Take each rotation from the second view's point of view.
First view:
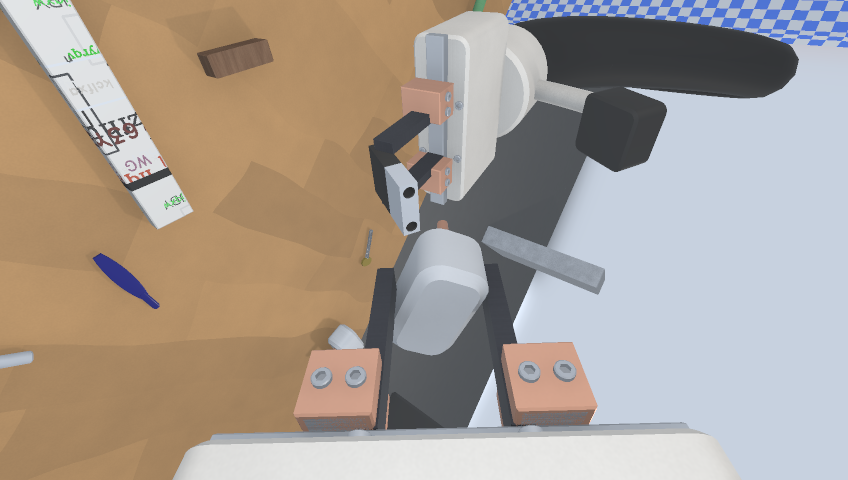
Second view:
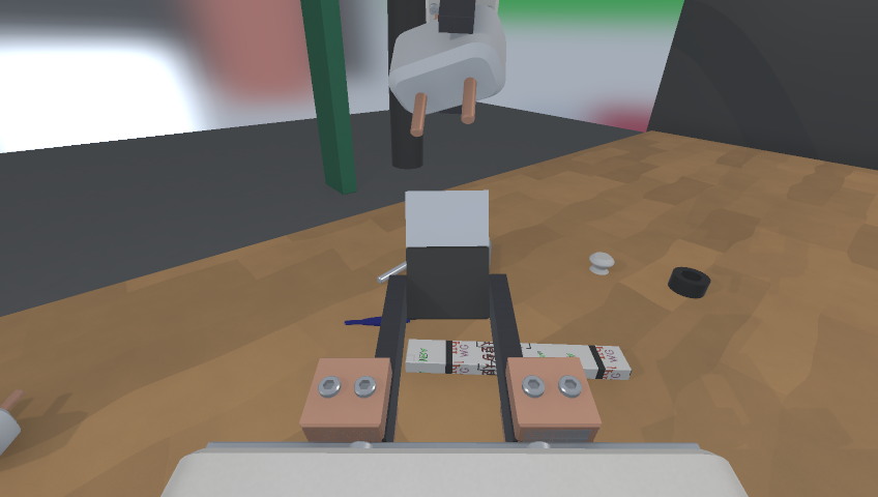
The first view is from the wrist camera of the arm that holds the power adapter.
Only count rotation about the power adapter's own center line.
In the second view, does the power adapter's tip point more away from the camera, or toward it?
Toward
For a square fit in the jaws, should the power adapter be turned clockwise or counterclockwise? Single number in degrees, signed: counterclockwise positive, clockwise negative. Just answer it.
-24.2
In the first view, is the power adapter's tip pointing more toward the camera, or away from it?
Away
